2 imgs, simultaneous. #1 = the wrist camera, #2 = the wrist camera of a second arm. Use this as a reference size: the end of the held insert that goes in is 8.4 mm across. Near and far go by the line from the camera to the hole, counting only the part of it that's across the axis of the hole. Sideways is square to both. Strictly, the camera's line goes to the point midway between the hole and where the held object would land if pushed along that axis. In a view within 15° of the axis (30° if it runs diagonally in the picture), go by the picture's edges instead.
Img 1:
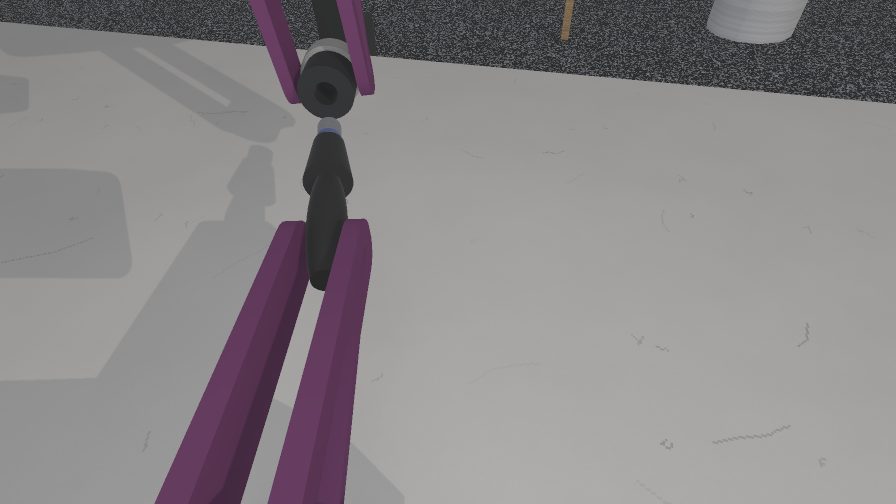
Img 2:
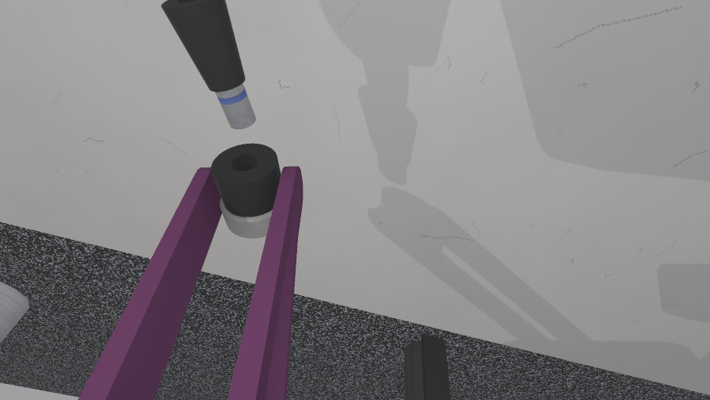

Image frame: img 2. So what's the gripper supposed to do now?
Swing the held insert's tail end 6.5° right and 3.2° towards the camera, pivoting on its tip. Shift the held insert 0.3 cm left and 0.8 cm towards the camera. Then guide it straight in.
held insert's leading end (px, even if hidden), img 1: (329, 126)
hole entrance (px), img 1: (325, 93)
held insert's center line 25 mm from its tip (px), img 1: (328, 163)
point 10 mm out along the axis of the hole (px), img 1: (321, 106)
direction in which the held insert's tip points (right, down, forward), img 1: [-0.17, -0.68, 0.71]
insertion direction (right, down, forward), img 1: [-0.05, -0.69, 0.72]
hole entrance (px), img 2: (244, 162)
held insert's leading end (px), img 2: (243, 122)
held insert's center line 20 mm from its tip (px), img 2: (217, 60)
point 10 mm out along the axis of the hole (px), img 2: (236, 135)
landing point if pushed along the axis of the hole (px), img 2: (249, 146)
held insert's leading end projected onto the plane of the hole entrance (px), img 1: (332, 115)
